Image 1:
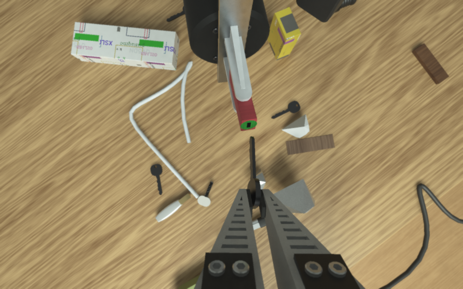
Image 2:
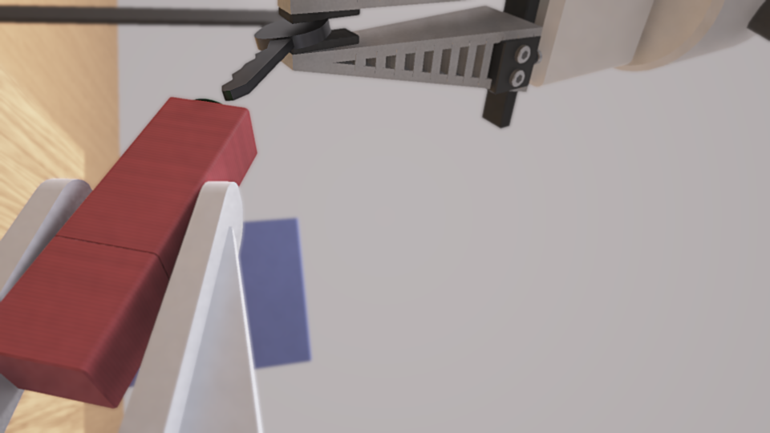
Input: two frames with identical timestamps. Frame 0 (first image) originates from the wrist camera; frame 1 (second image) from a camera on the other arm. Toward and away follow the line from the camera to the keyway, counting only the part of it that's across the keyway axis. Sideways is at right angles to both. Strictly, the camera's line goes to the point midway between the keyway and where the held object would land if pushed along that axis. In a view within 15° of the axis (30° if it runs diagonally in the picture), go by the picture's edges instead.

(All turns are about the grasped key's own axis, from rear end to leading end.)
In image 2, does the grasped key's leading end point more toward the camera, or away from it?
toward
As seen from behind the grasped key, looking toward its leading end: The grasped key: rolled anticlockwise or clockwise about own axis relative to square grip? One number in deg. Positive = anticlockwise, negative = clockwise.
-13
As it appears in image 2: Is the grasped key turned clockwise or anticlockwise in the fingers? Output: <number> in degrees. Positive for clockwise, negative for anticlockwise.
-13
